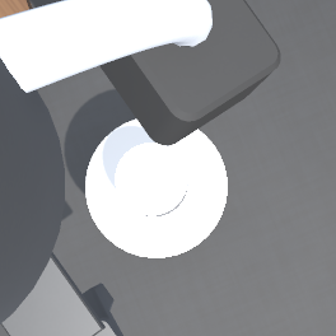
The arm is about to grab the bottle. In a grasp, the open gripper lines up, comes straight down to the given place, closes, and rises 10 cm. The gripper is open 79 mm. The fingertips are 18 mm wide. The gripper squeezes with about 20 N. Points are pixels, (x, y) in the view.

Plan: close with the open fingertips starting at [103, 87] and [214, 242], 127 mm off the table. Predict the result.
It's held firmly, and lifts cleanly.
